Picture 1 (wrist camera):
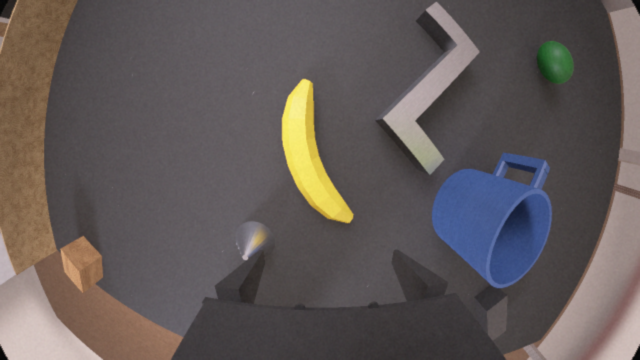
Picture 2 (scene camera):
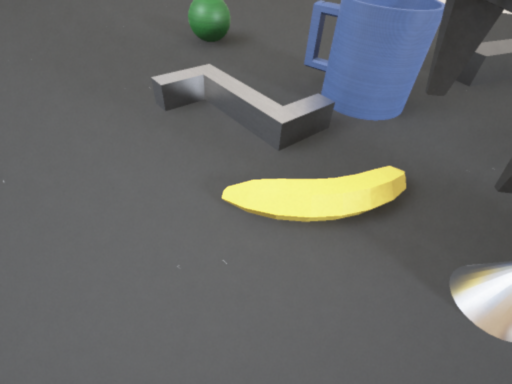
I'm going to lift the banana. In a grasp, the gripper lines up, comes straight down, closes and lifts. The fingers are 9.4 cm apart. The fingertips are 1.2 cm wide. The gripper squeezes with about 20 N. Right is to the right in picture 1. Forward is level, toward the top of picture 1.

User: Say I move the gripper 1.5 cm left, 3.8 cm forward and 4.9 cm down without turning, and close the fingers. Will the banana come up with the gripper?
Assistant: Yes
